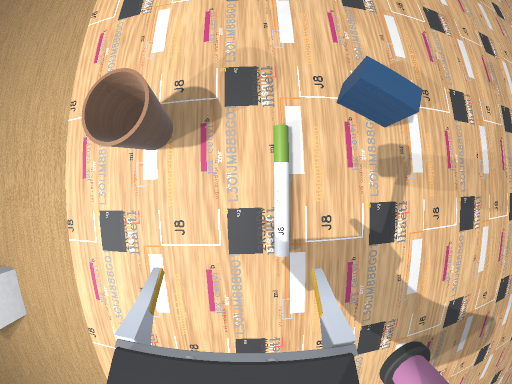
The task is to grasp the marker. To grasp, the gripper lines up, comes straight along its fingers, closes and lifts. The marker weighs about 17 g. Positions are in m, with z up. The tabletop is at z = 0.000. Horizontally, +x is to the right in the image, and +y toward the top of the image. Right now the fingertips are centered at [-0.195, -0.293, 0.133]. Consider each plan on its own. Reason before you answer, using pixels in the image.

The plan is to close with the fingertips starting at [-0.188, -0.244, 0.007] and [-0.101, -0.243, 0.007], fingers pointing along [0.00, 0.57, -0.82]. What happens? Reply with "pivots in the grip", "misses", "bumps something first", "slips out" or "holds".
Open fingertips: [249, 187] and [329, 187]
Their height above the table: 0.007 m
Way in: clear.
The fingers overlap it by 0.013 m from their tips.
Width at the pads: 0.015 m
Once gripped, the pads press on it head-on.
Weight: about 17 g
Center of mass: [281, 190]
The pads can hold that.
Answer: holds

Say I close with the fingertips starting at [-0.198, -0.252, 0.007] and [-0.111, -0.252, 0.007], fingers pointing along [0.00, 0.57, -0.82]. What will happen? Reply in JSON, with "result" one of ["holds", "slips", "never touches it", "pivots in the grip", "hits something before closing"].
Open fingertips: [240, 195] and [320, 194]
Their height above the table: 0.007 m
Way in: clear.
The fingers overlap it by 0.012 m from their tips.
Width at the pads: 0.015 m
Once gripped, the pads press on it head-on.
Weight: about 17 g
Center of mass: [281, 190]
The pads can hold that.
Answer: {"result": "holds"}
